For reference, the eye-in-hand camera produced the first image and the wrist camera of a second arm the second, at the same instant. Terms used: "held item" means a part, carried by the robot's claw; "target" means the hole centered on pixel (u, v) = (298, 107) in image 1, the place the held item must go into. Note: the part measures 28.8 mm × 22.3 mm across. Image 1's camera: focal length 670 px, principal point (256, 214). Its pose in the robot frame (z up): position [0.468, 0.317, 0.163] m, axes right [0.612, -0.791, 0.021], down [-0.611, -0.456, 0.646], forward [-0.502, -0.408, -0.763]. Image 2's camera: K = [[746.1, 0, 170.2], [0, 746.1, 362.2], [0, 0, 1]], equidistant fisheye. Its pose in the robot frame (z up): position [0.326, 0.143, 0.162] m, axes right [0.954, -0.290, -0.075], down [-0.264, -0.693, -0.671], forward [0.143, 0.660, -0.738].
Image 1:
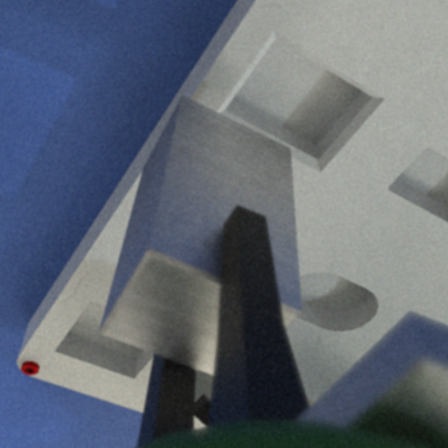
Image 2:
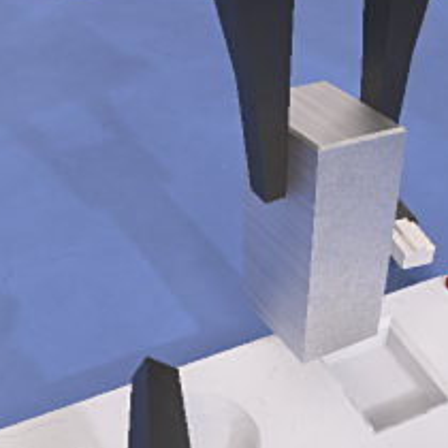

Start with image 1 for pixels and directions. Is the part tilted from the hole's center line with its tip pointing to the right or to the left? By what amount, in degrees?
Right, 1°
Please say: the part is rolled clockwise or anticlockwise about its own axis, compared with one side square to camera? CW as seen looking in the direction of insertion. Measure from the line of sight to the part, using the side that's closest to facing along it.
Clockwise
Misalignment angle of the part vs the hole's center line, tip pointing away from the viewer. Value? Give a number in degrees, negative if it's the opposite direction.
4
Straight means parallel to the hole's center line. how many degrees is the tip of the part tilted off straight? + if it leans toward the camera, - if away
-4°
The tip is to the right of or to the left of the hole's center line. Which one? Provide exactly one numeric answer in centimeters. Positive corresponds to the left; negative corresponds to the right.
2.10
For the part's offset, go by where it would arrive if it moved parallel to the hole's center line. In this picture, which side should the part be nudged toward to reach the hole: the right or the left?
It should be nudged toward the right.
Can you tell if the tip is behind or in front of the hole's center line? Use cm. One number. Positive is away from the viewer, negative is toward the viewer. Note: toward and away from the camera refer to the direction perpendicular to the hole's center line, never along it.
0.46
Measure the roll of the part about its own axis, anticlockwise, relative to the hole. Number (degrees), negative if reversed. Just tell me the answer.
4
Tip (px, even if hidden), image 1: (216, 156)
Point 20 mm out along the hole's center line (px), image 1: (305, 152)
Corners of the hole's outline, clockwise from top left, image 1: (275, 42), (373, 101), (319, 164), (224, 114)
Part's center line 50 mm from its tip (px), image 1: (201, 297)
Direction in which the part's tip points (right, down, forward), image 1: [0.01, -0.59, 0.81]
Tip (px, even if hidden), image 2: (308, 317)
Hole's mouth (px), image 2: (384, 370)
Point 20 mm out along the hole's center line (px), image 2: (394, 316)
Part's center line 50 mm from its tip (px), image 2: (320, 140)
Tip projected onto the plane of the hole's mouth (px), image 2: (305, 353)
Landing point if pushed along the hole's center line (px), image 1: (217, 126)
